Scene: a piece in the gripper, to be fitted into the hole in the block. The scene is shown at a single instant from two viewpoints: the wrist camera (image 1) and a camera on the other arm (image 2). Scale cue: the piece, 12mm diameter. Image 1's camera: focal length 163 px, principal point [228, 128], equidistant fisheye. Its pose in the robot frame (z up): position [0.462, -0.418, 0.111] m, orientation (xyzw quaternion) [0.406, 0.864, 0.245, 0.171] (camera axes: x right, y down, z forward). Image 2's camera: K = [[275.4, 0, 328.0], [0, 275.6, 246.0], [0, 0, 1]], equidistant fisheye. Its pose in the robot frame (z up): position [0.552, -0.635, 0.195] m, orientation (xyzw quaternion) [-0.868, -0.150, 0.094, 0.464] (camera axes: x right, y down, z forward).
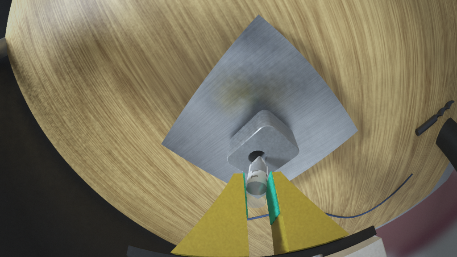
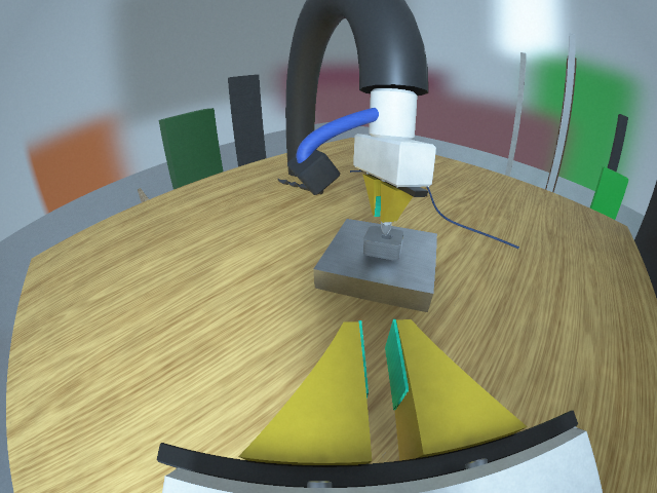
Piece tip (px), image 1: [259, 157]
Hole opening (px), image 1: [257, 157]
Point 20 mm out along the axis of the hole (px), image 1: [258, 179]
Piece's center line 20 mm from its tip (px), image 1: [257, 178]
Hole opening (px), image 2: [386, 236]
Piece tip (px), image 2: [385, 234]
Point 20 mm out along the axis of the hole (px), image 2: [388, 221]
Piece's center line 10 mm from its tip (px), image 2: [385, 228]
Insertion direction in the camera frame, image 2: [0.02, 0.83, 0.55]
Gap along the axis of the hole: 1.5 mm
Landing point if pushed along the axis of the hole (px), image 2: [385, 236]
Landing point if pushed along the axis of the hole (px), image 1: [259, 156]

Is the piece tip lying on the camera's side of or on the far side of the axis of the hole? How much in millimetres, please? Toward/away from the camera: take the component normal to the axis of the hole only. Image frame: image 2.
0.6 mm to the far side

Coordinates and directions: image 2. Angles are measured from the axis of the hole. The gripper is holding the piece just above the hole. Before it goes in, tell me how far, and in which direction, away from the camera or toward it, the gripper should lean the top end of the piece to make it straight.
9 degrees, away from the camera

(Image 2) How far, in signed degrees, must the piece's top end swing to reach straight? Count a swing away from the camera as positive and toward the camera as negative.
+9°

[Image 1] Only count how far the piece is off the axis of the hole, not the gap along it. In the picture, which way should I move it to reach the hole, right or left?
left

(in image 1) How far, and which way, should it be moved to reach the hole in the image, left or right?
1.5 mm left
